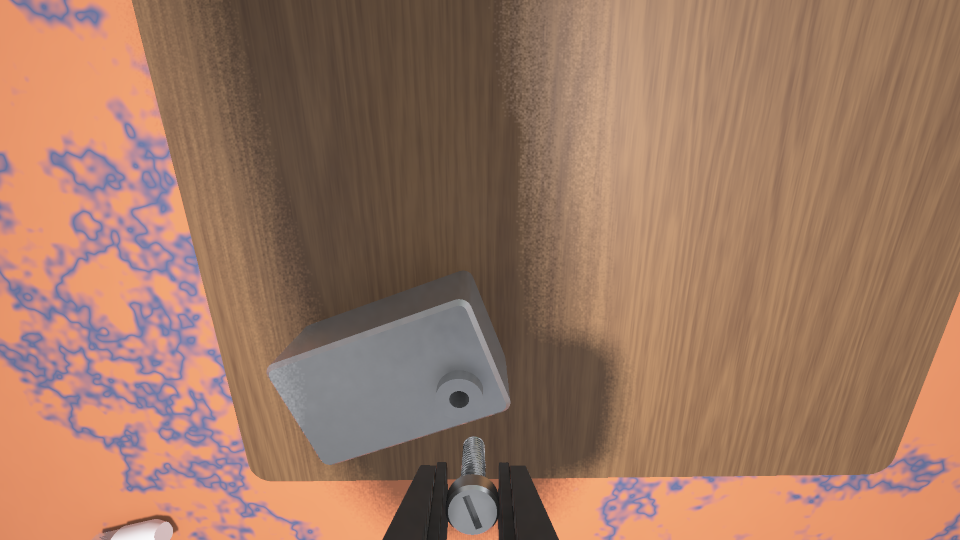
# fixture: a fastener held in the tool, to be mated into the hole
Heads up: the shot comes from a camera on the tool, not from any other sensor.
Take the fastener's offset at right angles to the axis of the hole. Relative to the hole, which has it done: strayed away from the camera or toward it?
toward
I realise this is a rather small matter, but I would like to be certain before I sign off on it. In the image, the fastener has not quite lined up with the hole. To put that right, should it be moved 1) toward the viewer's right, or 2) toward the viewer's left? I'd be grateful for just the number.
2
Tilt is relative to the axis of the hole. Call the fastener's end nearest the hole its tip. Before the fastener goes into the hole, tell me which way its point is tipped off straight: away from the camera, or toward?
Away
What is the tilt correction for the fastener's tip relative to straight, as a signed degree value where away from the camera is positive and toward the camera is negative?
-12°
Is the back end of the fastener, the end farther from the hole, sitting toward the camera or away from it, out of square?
Toward the camera
